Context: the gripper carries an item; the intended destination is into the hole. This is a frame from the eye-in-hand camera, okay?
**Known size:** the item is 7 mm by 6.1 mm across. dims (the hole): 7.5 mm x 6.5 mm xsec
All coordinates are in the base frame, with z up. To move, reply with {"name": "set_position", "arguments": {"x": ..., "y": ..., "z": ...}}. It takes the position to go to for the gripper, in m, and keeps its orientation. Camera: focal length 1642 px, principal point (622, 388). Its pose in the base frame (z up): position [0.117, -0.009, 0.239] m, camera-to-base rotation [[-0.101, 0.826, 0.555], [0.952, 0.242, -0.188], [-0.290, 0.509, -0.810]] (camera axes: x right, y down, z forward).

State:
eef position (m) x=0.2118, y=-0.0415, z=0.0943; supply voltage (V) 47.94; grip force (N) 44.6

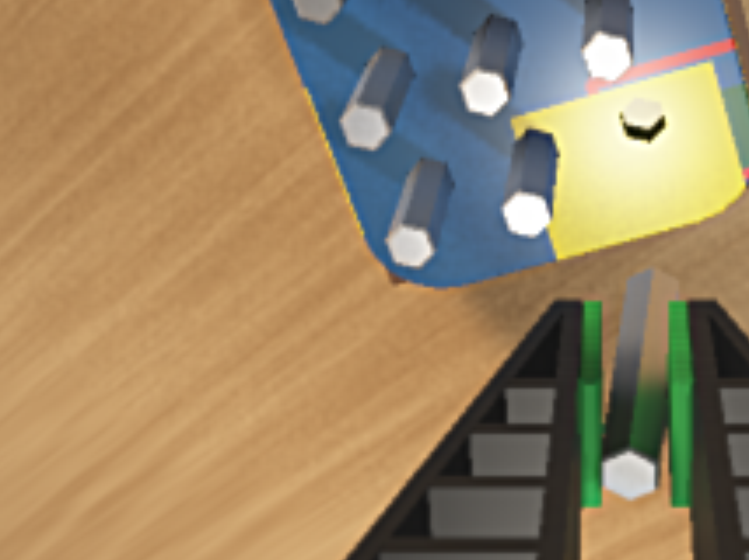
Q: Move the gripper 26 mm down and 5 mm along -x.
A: {"name": "set_position", "arguments": {"x": 0.2068, "y": -0.0415, "z": 0.0683}}
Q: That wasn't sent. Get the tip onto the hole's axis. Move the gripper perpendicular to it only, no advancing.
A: {"name": "set_position", "arguments": {"x": 0.2102, "y": -0.0423, "z": 0.0943}}
